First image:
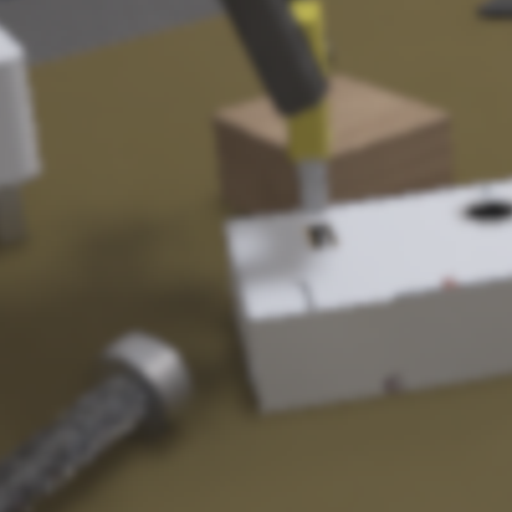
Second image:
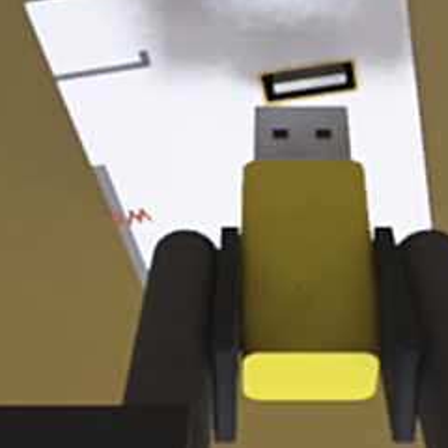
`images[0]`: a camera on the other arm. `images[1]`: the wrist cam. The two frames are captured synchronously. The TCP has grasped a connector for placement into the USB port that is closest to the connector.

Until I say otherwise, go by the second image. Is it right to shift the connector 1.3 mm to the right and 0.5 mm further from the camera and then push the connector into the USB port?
No. Turn the connector 11° anticlockwise, as seen from its rear end. Then make that move, and slide it straight in.
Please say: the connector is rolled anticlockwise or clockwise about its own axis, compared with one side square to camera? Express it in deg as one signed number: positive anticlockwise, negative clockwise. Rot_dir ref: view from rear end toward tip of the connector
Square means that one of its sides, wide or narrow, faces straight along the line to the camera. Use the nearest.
-3
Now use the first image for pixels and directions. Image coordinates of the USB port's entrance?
(321, 236)
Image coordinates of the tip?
(315, 203)
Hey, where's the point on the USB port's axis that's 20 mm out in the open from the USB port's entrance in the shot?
(313, 146)
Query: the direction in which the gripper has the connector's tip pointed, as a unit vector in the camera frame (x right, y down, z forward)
[0.06, 0.97, 0.23]
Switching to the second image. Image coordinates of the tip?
(300, 118)
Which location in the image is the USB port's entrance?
(308, 81)
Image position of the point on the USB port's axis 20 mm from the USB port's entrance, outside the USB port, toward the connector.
(313, 184)
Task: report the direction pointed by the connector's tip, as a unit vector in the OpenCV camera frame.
[0.00, -0.75, 0.66]
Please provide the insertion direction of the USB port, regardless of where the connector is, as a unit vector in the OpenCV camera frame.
[0.00, -0.75, 0.66]
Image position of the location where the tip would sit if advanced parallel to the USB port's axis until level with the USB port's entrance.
(298, 79)
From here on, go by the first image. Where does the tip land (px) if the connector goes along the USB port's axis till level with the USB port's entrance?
(319, 238)
